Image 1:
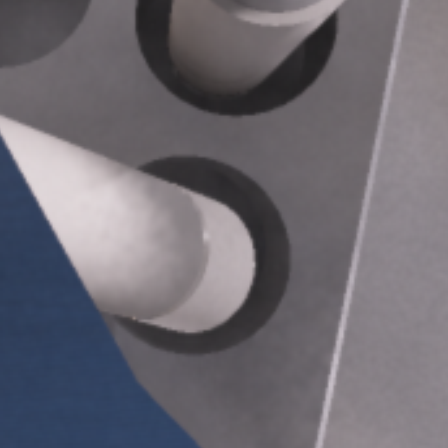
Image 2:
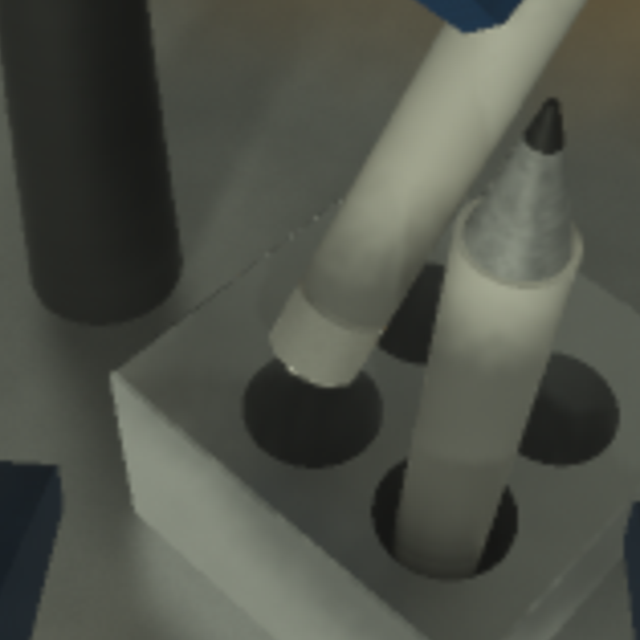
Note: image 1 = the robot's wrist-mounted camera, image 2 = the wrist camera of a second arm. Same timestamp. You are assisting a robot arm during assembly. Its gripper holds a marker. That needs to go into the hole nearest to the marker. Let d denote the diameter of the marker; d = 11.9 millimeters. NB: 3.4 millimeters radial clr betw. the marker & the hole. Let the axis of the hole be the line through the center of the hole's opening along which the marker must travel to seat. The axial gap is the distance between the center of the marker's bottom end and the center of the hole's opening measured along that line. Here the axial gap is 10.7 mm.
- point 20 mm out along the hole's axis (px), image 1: (193, 263)
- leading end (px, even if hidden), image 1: (196, 265)

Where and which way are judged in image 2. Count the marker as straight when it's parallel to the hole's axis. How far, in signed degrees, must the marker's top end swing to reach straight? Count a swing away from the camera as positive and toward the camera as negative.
-22°

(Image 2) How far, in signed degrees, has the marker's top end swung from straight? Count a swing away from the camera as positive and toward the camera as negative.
+22°
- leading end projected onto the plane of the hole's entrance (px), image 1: (193, 261)
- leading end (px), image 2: (309, 360)

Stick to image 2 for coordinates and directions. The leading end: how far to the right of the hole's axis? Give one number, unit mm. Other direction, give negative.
-0.8

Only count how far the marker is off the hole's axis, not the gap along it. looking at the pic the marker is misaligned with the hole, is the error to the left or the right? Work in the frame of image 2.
to the left
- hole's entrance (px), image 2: (312, 407)
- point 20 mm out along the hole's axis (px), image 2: (319, 313)
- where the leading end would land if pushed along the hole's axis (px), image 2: (306, 408)
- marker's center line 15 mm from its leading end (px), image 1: (109, 236)
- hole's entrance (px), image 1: (187, 254)

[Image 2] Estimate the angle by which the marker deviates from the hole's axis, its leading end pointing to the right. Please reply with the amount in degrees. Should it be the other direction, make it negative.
-23

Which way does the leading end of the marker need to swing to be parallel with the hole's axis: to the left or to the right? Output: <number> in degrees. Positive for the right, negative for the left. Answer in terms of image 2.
23

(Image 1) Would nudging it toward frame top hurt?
No
